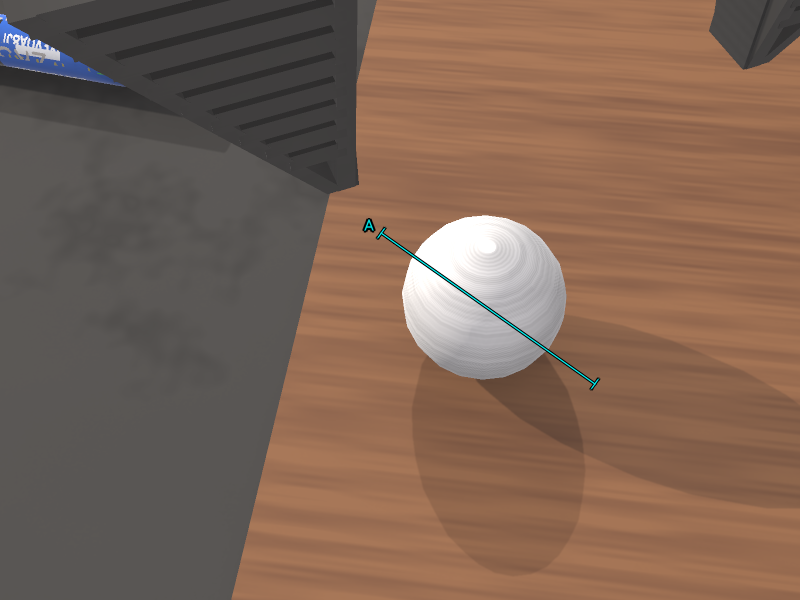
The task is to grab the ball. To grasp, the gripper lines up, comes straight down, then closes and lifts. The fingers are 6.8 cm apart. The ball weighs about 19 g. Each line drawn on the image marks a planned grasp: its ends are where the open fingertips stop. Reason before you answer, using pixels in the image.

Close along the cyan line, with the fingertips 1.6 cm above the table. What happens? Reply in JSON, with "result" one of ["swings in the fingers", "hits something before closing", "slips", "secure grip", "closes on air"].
Open fingertips: (381, 233) and (594, 383)
Way in: clear.
The fingers overlap it by 2.3 cm from their tips.
Width at the pads: 3.9 cm
Once gripped, the pads press on it head-on.
Weight: about 19 g
Center of mass: (483, 297), 0.1 cm horizontally from the middle of where it's gripped
The pads can hold that.
Answer: {"result": "secure grip"}
